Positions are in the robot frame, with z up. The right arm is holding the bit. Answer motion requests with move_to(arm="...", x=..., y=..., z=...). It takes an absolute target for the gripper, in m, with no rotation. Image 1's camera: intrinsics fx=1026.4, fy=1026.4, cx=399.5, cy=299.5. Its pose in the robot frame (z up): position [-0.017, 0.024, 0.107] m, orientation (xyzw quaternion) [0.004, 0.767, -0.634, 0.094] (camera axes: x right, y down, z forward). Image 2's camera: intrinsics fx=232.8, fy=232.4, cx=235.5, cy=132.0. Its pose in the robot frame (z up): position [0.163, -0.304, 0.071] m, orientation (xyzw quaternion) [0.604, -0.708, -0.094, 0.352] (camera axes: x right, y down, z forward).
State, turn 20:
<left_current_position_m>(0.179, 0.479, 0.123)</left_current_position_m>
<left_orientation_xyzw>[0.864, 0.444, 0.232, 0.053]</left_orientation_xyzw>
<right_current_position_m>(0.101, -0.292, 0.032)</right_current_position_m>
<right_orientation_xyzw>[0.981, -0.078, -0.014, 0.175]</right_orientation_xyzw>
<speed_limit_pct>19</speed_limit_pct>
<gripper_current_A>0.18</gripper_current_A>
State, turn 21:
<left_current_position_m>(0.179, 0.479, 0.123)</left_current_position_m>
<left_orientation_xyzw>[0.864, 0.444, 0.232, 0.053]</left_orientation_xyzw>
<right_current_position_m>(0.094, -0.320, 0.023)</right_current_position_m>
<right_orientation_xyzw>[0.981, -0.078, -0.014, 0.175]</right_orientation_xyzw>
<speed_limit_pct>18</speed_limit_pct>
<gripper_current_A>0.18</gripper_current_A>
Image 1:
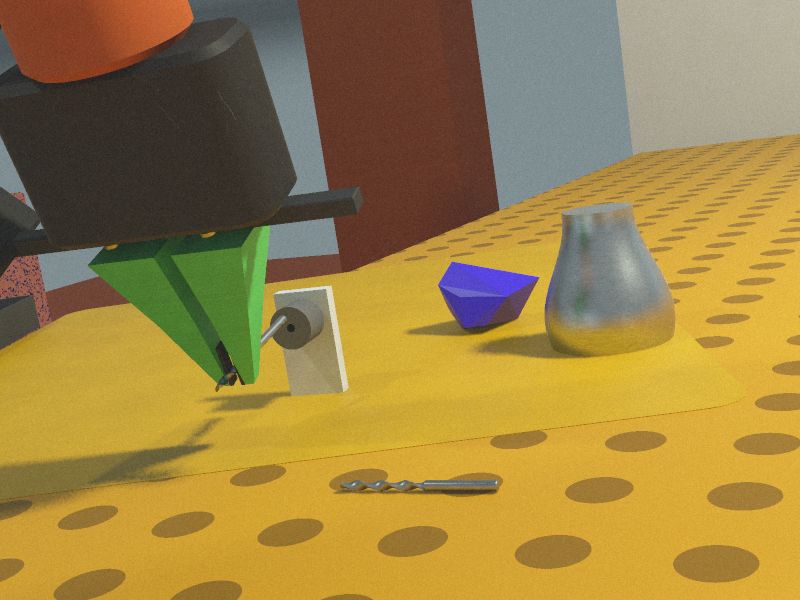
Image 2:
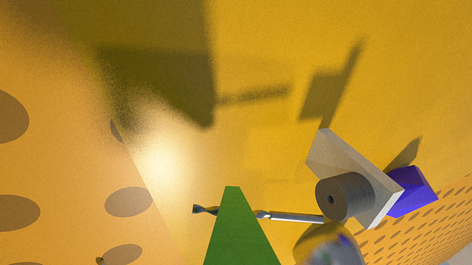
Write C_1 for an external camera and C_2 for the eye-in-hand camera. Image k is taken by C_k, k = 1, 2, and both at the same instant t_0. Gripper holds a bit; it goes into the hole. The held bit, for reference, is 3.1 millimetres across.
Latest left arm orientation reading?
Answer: [0.864, 0.444, 0.232, 0.053]
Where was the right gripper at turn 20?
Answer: (0.101, -0.292, 0.032)
